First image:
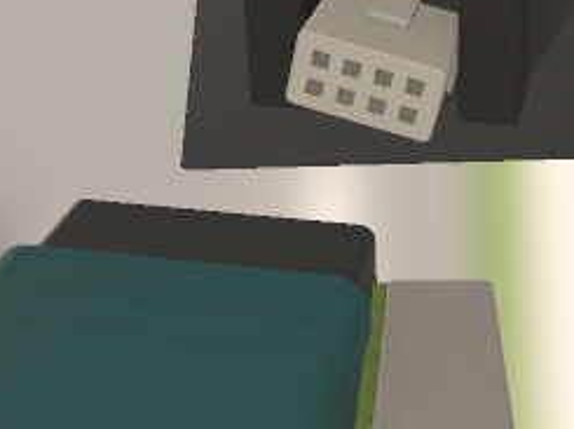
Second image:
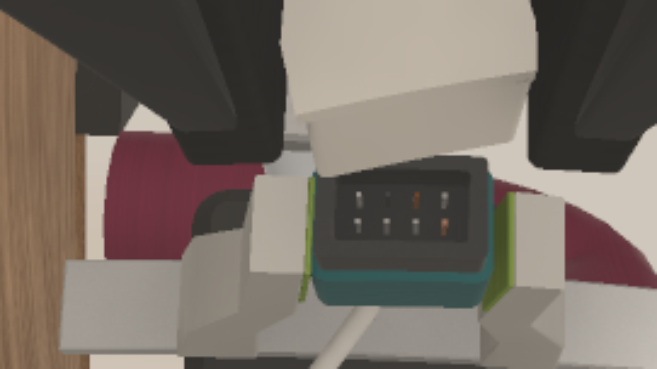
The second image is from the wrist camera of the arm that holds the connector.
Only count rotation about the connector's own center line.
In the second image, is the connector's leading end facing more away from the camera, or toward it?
Away

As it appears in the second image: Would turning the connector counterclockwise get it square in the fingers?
No

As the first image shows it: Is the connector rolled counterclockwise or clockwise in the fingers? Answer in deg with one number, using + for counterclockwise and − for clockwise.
-14
